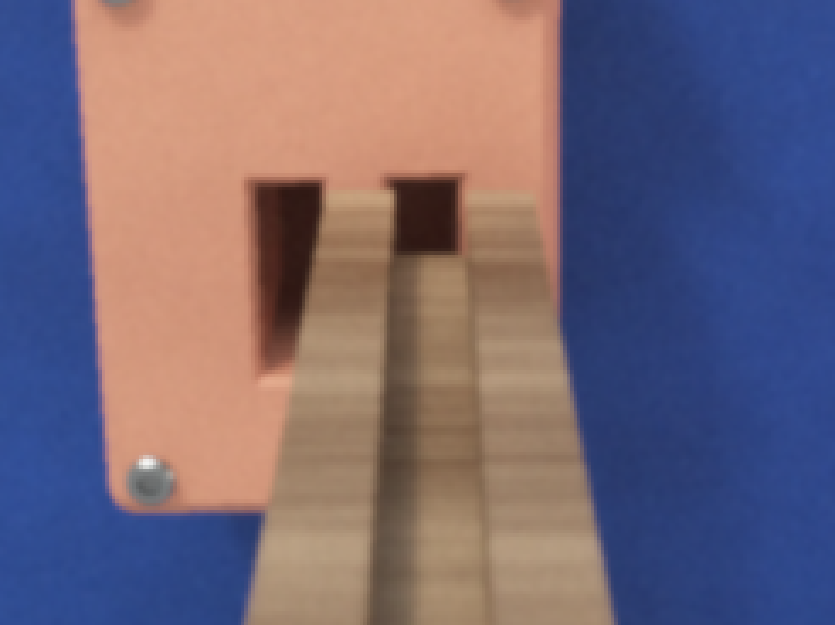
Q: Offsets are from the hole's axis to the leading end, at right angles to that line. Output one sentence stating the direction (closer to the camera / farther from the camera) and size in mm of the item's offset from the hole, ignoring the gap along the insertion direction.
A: The item is 0.9 mm closer to the camera.
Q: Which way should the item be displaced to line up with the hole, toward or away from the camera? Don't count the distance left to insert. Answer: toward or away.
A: away
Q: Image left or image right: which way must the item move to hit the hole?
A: Image left
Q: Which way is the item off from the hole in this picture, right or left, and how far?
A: Right, 8.3 mm
